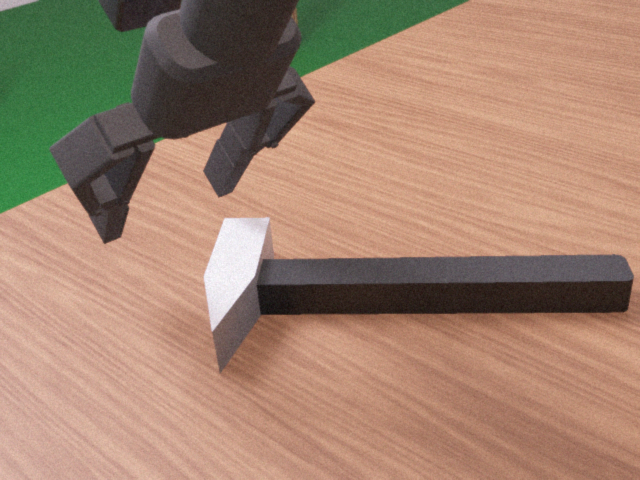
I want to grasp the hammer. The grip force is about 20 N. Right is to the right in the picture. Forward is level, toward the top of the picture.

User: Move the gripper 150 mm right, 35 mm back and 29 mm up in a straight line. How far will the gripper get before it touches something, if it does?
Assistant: All the way
